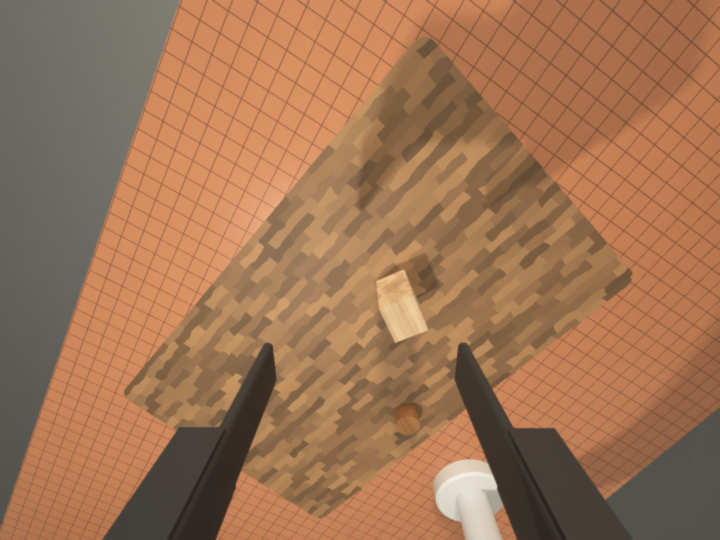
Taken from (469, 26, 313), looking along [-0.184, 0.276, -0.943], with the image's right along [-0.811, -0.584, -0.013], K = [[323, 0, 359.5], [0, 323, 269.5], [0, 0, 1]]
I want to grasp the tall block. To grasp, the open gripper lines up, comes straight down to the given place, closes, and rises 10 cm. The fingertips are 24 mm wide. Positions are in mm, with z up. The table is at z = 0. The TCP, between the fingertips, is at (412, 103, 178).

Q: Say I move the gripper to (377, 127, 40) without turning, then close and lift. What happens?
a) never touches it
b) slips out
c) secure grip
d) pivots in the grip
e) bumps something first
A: c

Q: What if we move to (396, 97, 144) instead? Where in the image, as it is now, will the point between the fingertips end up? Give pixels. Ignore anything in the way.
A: (393, 334)

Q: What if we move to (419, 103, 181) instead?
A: (353, 358)

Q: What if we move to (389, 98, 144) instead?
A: (401, 340)

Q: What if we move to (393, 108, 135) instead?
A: (385, 341)

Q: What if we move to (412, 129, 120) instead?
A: (343, 336)

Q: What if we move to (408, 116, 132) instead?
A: (358, 336)

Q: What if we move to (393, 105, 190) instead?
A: (397, 400)

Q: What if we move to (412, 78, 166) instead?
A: (394, 313)
